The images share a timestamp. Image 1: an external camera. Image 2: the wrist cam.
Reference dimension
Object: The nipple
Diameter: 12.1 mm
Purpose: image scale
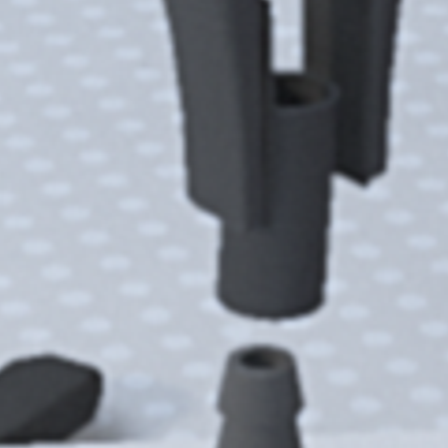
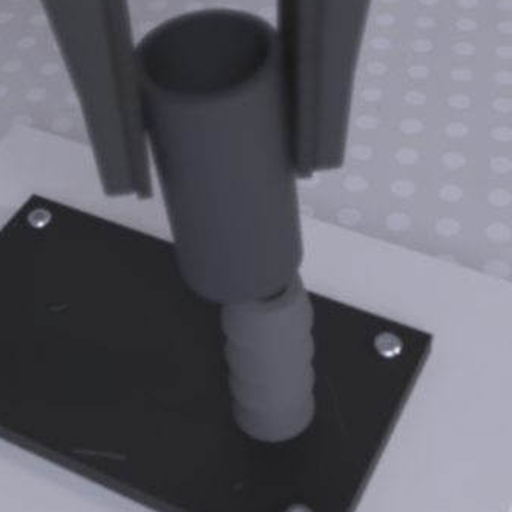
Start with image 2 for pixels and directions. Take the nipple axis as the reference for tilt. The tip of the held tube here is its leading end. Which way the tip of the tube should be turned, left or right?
It should be turned to the left.
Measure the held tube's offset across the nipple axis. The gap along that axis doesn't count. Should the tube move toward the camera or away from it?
away
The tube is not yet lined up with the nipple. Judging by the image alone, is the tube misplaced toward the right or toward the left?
Toward the left
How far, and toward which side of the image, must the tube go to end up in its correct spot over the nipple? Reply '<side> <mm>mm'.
right 3mm
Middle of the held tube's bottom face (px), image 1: (270, 299)
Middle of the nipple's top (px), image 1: (261, 359)
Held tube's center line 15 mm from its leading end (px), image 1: (277, 195)
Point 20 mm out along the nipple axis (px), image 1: (263, 222)
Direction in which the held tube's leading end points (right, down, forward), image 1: [-0.08, 0.96, 0.28]
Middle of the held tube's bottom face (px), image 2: (241, 256)
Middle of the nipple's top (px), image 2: (264, 283)
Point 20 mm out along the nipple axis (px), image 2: (256, 168)
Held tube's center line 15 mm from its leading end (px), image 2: (225, 165)
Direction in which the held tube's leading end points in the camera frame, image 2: [0.12, 0.66, 0.74]
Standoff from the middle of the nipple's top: 7 mm
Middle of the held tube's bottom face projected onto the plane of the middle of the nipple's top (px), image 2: (245, 295)
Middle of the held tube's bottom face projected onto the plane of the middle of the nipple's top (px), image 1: (269, 349)
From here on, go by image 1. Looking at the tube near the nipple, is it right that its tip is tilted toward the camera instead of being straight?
Yes
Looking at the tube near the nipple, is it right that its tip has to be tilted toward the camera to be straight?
No
